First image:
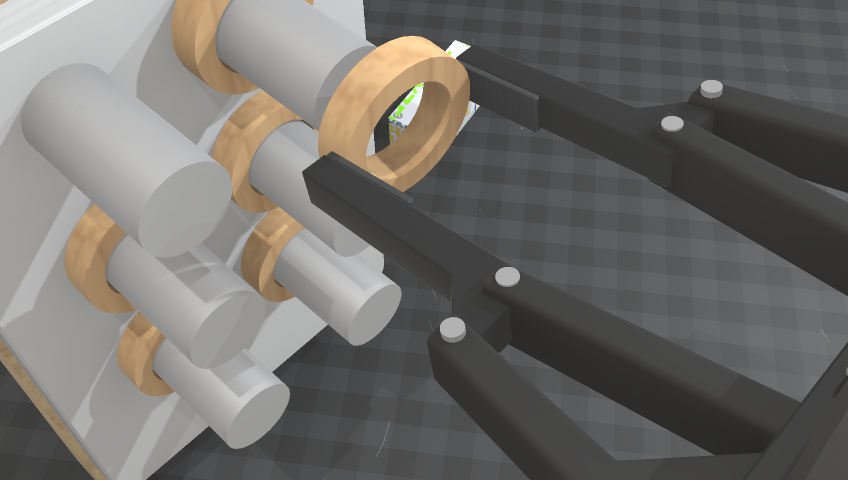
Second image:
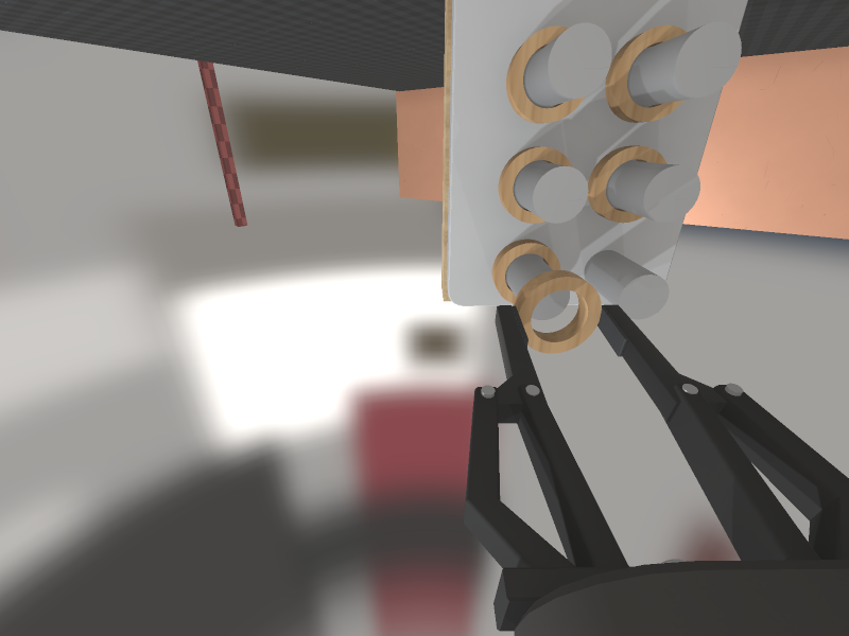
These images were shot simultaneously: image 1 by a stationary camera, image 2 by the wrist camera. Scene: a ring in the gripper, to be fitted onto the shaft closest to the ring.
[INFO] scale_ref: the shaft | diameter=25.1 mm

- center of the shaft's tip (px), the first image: [352, 92]
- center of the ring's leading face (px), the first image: [382, 110]
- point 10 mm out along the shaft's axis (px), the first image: [381, 112]
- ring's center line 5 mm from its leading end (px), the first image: [396, 120]
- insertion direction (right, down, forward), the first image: [-0.73, -0.54, 0.42]
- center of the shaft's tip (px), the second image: [545, 298]
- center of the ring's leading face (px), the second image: [551, 308]
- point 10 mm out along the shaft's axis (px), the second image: [551, 306]
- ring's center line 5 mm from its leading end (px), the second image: [555, 312]
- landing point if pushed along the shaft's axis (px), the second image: [545, 300]
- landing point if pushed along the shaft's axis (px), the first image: [352, 89]

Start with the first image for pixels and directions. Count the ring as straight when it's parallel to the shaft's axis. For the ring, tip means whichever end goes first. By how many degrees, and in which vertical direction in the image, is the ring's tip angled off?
3° up

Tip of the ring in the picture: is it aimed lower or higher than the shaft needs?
higher

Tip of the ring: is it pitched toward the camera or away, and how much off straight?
Away, 2°

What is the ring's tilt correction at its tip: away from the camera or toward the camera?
The tip needs 2° toward the camera.

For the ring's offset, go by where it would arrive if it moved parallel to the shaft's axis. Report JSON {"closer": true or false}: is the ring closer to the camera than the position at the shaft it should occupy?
{"closer": true}

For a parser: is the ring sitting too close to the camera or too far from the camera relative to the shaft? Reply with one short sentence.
It is too close to the camera.

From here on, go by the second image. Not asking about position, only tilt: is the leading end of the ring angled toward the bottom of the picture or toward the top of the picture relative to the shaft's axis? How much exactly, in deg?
0 degrees
